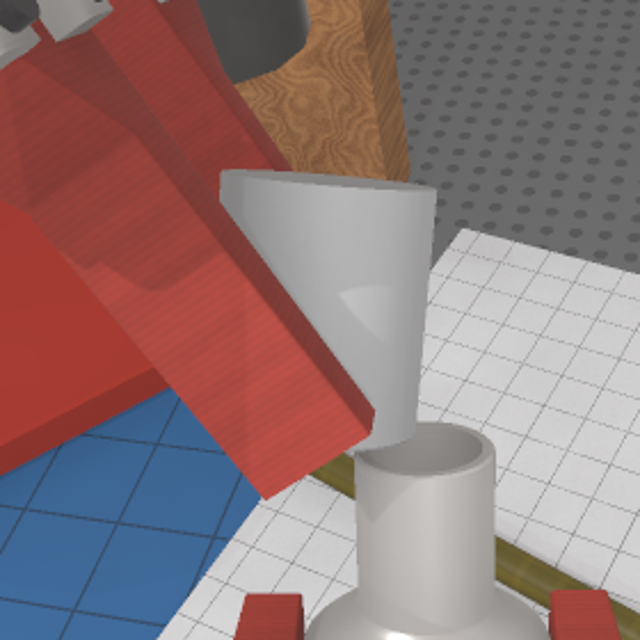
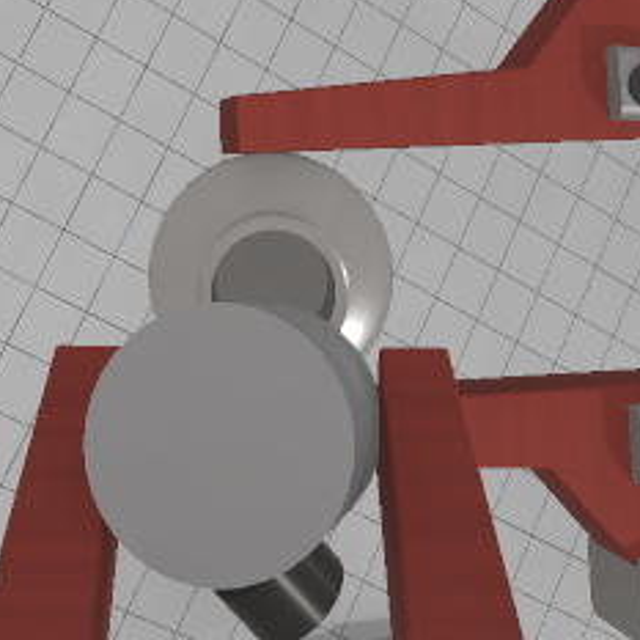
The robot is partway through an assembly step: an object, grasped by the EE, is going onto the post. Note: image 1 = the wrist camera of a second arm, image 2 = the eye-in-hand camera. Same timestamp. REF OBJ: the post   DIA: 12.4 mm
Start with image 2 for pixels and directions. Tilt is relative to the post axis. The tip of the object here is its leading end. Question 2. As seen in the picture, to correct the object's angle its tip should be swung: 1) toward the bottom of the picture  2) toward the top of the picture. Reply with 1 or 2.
2
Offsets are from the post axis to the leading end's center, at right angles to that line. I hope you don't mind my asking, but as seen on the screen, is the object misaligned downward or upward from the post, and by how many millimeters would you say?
Downward, 10.0 mm
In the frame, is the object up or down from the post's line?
It's down from the line in the frame.
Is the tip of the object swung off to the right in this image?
Yes.
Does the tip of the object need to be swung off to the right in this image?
No.
